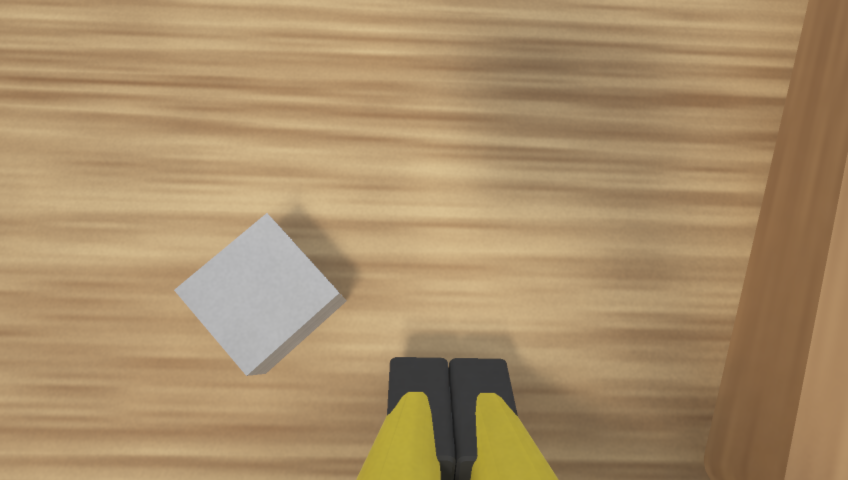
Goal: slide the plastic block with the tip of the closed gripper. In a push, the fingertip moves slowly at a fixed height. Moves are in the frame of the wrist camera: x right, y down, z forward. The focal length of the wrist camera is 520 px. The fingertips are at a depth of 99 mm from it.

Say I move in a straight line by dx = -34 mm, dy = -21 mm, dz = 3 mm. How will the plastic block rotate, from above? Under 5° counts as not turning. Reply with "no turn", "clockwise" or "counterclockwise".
counterclockwise
